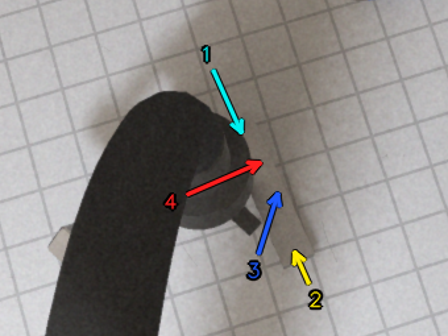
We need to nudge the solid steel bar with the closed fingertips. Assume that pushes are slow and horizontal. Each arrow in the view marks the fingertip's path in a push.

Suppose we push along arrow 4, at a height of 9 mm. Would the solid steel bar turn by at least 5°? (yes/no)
yes
